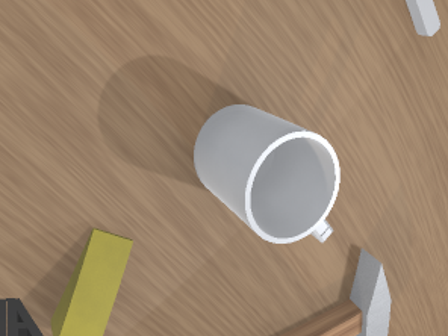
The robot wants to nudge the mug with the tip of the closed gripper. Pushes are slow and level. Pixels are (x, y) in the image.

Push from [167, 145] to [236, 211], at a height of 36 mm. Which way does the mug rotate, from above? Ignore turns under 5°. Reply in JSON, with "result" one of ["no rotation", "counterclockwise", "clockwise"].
{"result": "counterclockwise"}
